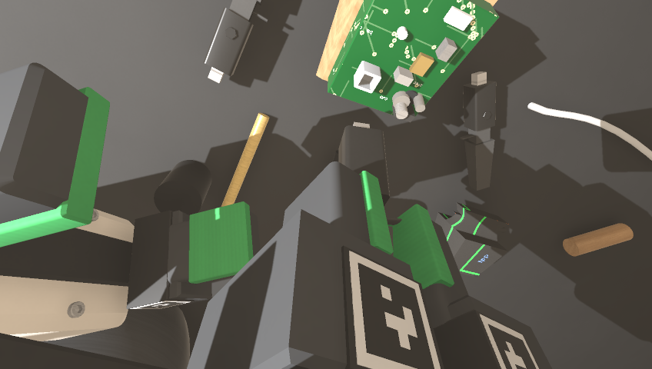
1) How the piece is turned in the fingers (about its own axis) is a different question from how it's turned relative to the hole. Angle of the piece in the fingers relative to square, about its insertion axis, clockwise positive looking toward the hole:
-27°
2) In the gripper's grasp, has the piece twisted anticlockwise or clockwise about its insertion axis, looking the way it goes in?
Anticlockwise
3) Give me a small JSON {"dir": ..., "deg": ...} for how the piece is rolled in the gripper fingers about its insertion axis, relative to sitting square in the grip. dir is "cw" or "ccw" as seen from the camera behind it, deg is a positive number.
{"dir": "ccw", "deg": 27}
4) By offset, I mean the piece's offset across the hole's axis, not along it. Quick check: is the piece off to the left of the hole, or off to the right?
It's off to the left.
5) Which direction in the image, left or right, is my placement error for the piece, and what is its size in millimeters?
Left, 4 mm
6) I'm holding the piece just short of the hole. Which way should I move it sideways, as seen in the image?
Right.
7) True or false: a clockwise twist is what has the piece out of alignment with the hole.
False
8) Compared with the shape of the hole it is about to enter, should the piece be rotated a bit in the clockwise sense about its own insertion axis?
Yes
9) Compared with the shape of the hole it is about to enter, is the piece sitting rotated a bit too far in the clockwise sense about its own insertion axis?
No
